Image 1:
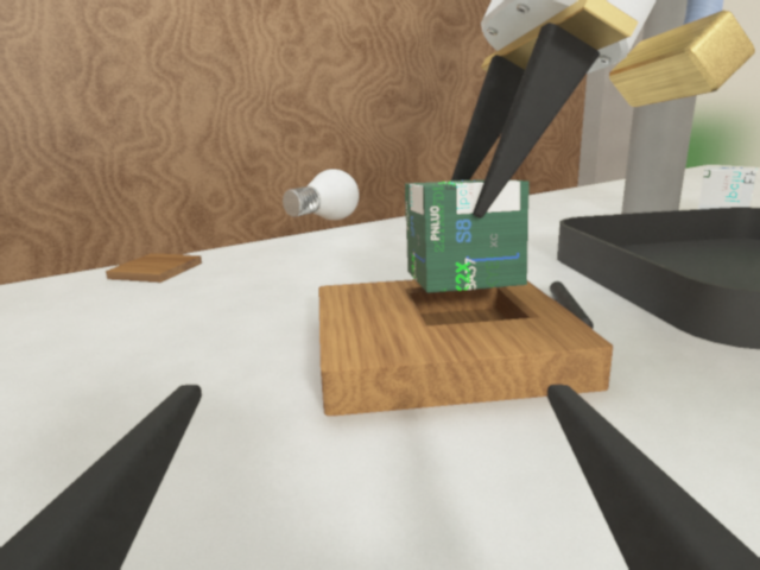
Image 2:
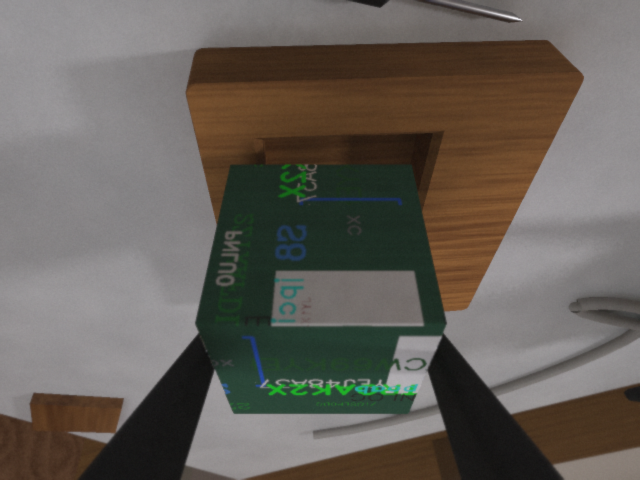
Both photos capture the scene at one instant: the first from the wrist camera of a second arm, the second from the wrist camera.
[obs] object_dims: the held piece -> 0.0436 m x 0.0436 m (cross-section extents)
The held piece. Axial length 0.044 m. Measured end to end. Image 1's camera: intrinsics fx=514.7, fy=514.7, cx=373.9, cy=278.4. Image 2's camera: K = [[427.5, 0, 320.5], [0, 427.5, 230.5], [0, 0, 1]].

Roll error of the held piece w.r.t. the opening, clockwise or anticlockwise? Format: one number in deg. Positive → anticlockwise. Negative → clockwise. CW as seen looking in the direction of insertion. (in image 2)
1

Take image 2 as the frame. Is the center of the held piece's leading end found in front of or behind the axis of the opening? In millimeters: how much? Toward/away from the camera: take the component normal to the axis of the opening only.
1.7 mm in front

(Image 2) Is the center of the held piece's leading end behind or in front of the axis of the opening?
In front

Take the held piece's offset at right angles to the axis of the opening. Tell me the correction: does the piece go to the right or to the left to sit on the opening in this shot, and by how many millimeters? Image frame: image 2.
To the right, 7.7 millimeters

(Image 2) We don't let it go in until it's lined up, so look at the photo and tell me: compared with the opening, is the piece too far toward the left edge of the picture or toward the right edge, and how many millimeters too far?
Toward the left edge, 7.7 mm
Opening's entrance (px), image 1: [466, 301]
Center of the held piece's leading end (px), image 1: [462, 278]
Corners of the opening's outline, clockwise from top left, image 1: [408, 289], [497, 283], [533, 316], [427, 324]
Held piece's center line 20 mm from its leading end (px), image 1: [462, 235]
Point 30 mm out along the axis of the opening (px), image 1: [467, 237]
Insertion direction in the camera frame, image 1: [0.04, 0.95, 0.30]
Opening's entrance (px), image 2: [344, 203]
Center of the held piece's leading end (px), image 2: [320, 225]
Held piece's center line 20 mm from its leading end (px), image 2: [320, 284]
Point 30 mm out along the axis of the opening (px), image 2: [360, 288]
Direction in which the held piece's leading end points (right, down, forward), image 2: [0.00, -0.74, 0.67]
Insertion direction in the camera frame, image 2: [-0.09, -0.74, 0.67]
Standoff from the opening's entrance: 8.6 mm
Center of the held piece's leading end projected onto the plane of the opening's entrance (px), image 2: [318, 203]
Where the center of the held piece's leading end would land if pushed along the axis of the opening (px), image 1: [462, 295]

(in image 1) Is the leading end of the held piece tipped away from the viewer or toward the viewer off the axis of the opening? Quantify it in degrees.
5 degrees toward

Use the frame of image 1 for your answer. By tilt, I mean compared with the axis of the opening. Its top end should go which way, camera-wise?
Toward the camera.
